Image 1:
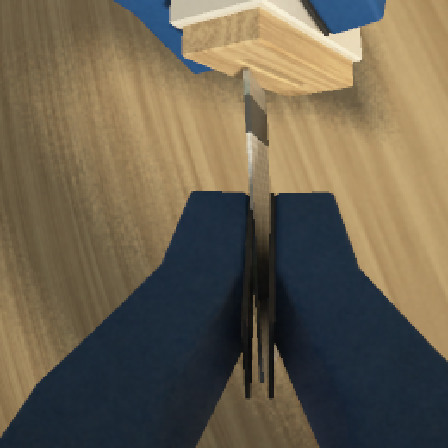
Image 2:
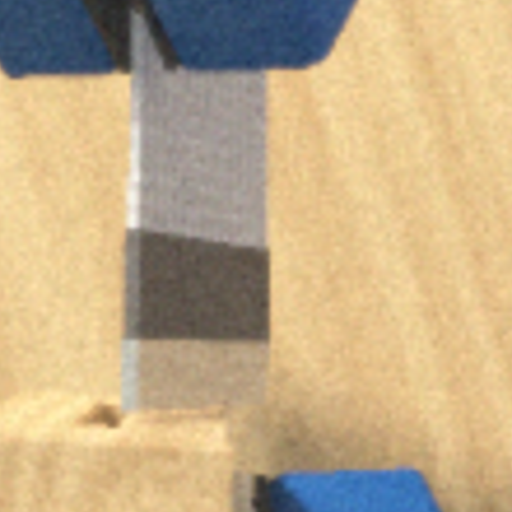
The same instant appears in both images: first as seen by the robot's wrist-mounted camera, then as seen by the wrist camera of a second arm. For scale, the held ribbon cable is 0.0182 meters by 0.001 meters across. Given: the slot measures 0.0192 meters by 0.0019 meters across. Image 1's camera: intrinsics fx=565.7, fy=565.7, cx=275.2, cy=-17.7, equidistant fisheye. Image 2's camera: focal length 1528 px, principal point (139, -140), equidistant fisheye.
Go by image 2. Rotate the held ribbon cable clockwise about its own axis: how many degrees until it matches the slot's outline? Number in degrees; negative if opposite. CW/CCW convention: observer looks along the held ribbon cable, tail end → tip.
-24
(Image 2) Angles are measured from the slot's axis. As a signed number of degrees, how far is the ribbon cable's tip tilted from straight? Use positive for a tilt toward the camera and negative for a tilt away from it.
+2°
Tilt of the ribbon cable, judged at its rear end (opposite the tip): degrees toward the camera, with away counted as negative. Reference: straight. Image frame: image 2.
-2°
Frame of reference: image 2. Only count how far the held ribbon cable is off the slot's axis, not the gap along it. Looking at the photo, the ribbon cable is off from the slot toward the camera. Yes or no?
No
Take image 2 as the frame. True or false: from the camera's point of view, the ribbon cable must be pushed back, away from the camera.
False
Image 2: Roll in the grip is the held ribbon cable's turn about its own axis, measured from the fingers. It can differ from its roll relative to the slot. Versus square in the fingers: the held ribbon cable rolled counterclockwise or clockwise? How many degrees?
counterclockwise, 8°
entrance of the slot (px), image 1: (275, 74)
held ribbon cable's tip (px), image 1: (255, 83)
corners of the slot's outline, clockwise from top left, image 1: (237, 61), (247, 58), (308, 85), (299, 87)
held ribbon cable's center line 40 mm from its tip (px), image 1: (267, 317)
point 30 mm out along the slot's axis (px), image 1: (279, 257)
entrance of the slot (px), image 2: (109, 412)
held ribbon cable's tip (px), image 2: (200, 408)
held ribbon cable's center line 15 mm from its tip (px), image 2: (205, 157)
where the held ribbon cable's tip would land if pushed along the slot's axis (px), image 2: (200, 413)
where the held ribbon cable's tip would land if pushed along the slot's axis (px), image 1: (255, 81)
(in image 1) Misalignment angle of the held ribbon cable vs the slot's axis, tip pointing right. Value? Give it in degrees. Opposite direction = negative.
-2
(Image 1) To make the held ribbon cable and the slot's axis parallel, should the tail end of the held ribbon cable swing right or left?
left
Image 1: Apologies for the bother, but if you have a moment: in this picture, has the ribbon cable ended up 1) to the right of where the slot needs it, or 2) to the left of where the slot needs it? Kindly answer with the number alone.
2
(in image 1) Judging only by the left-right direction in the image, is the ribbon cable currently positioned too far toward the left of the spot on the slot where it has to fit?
Yes
